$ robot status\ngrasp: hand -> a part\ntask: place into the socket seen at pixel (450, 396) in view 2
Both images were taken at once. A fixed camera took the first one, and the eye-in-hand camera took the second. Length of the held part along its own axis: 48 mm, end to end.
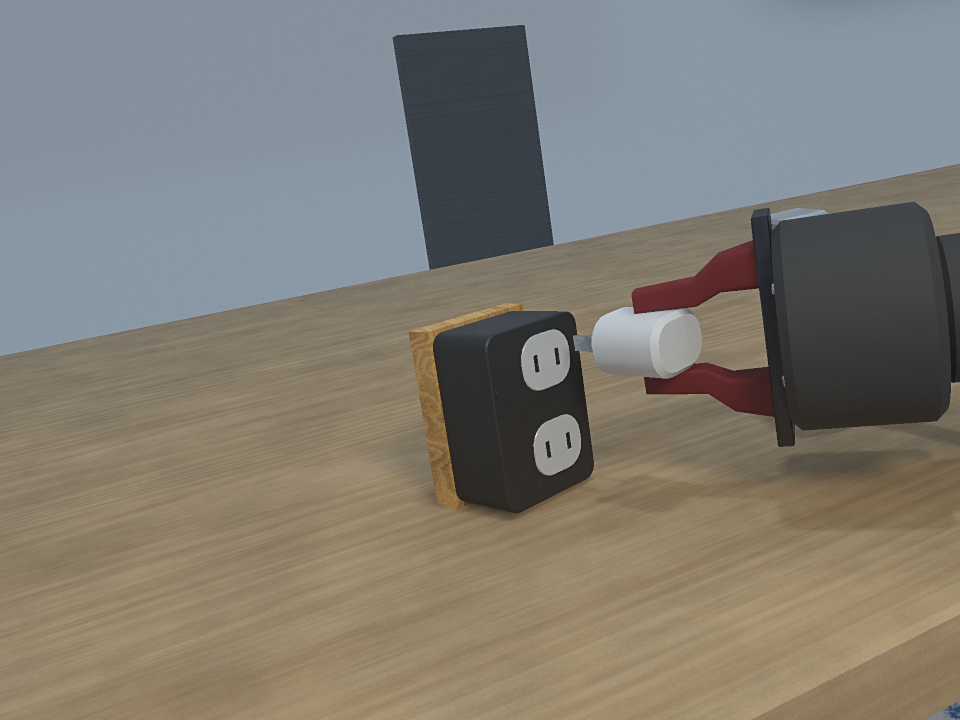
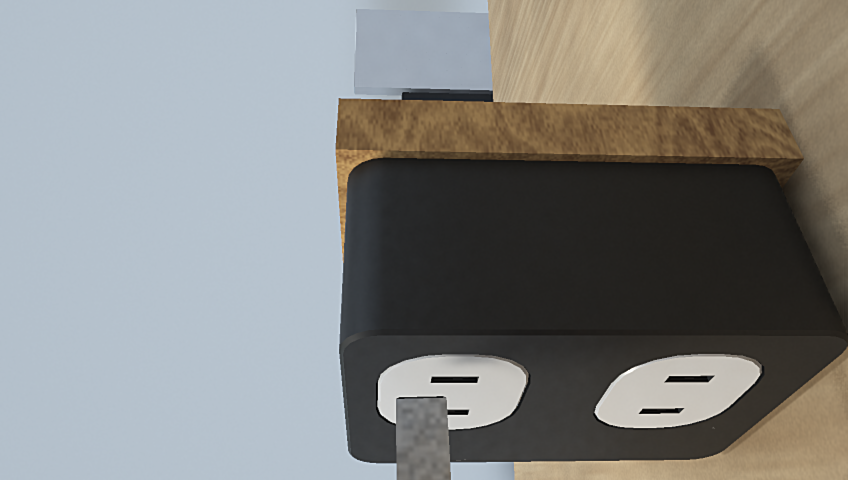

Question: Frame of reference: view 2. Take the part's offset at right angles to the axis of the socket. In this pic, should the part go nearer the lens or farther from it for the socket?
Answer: Farther

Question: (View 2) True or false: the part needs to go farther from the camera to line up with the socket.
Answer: True

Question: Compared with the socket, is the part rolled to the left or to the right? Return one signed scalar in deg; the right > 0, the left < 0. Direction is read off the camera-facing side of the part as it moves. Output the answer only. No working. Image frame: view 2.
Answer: -3

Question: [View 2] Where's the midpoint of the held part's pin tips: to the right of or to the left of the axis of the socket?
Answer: left

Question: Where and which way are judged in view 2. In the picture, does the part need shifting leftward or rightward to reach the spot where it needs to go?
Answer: It needs shifting rightward.

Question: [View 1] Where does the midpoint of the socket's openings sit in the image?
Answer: (546,360)

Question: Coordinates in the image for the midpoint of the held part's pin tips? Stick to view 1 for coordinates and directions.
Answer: (584,338)

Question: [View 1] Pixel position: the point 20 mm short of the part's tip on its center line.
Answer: (622,340)

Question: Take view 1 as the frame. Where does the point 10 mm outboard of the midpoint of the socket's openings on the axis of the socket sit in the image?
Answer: (565,361)

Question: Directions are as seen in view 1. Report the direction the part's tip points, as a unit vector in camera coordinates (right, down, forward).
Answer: [-0.67, -0.05, 0.74]

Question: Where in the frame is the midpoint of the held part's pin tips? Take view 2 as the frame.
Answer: (420,416)

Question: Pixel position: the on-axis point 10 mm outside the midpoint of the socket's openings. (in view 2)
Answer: (454,459)

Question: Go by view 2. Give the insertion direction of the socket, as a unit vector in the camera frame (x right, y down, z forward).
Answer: [-0.03, -0.80, 0.59]

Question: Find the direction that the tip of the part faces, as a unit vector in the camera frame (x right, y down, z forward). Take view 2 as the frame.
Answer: [-0.03, -0.81, 0.58]

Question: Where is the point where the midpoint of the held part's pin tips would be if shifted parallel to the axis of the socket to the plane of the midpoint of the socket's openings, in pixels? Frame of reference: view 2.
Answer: (418,355)

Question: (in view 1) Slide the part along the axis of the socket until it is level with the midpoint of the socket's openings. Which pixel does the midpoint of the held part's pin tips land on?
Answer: (568,338)

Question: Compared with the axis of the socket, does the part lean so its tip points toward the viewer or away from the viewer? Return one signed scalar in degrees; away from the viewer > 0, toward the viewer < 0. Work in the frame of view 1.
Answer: 1
